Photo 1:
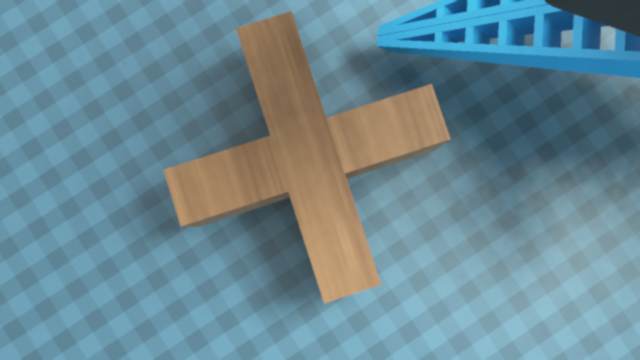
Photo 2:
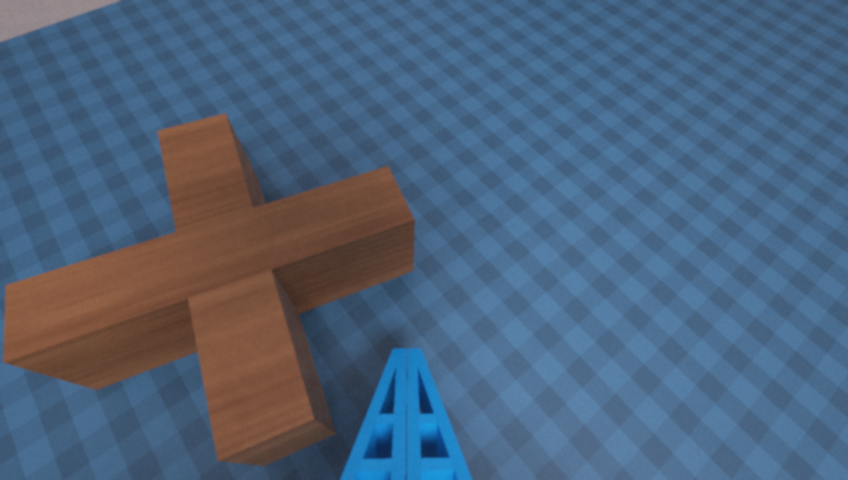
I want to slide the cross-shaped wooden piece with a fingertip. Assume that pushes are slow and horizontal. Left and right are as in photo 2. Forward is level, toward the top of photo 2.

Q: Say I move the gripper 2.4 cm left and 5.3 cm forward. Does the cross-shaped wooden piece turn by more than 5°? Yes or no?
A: Yes

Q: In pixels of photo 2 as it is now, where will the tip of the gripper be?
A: [337, 201]
